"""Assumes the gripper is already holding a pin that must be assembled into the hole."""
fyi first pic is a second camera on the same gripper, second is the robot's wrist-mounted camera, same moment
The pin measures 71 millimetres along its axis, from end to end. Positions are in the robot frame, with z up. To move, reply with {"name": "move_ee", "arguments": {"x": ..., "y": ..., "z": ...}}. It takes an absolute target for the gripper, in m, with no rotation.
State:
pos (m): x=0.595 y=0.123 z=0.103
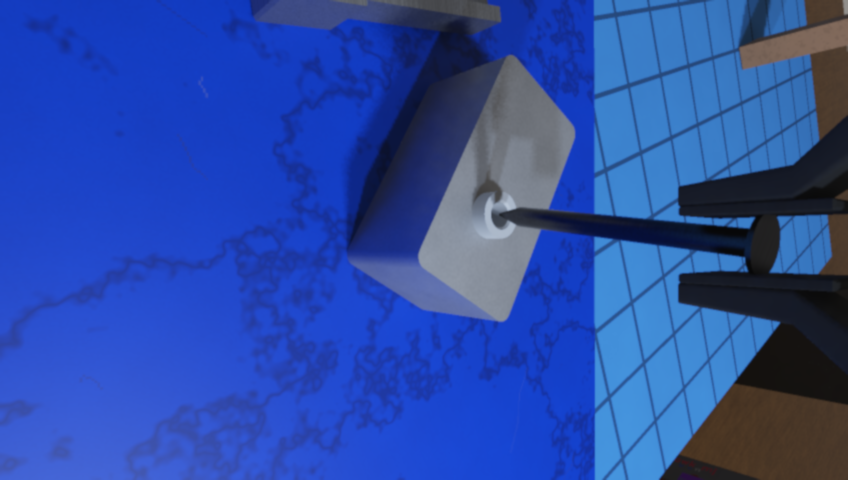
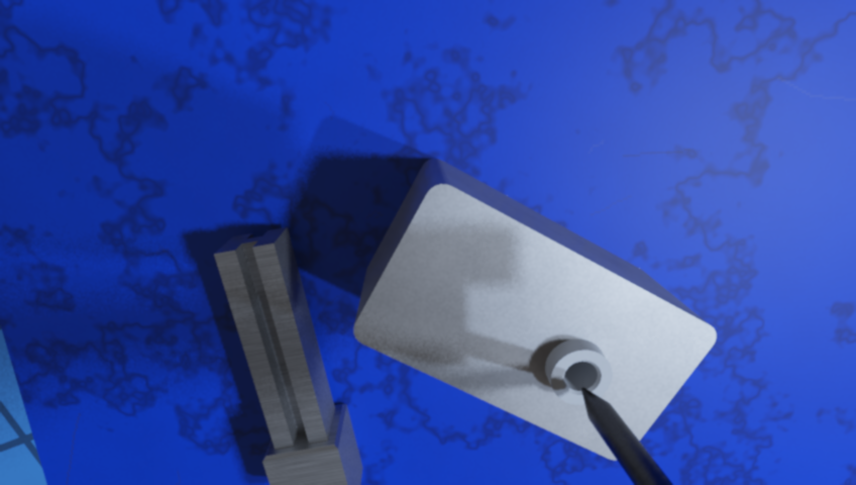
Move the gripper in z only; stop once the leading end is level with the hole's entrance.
{"name": "move_ee", "arguments": {"x": 0.595, "y": 0.123, "z": 0.102}}

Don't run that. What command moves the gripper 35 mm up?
{"name": "move_ee", "arguments": {"x": 0.595, "y": 0.123, "z": 0.138}}
